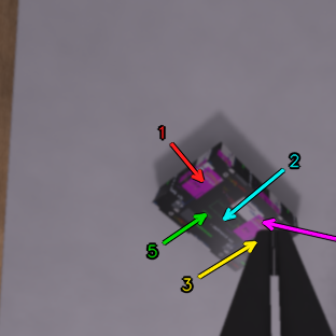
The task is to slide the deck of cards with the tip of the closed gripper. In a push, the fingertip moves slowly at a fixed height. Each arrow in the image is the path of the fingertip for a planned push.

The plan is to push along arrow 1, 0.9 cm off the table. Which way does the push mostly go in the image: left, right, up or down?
down

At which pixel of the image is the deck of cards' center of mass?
(228, 211)

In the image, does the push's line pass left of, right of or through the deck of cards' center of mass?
Through it

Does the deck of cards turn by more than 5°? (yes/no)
no
